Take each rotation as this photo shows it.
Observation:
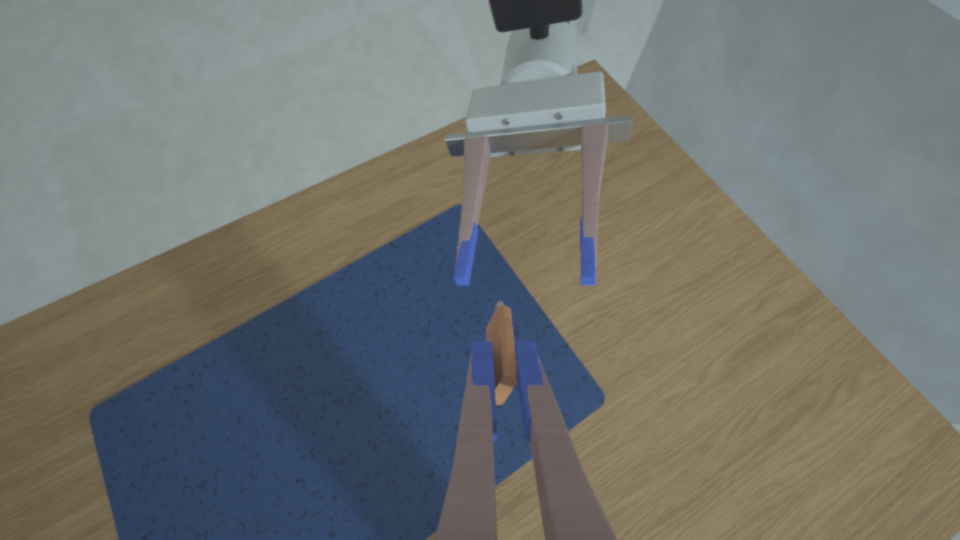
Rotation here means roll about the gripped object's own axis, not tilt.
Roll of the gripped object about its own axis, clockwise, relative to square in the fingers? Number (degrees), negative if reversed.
23
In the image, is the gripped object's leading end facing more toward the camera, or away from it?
Away
